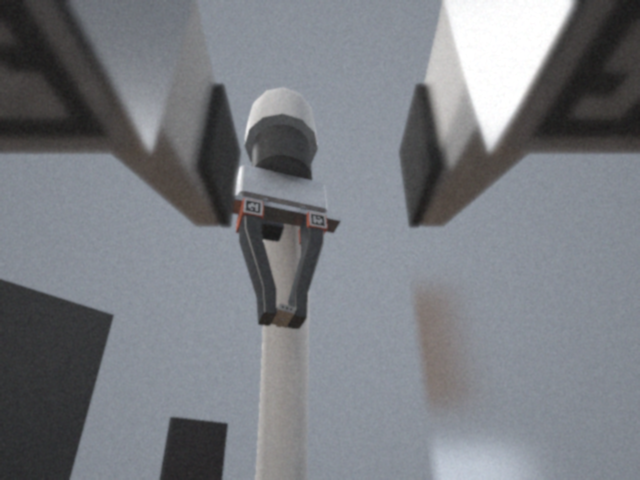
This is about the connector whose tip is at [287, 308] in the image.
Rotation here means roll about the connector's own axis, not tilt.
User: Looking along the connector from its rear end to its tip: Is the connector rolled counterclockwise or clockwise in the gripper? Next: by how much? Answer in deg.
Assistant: counterclockwise, 9°
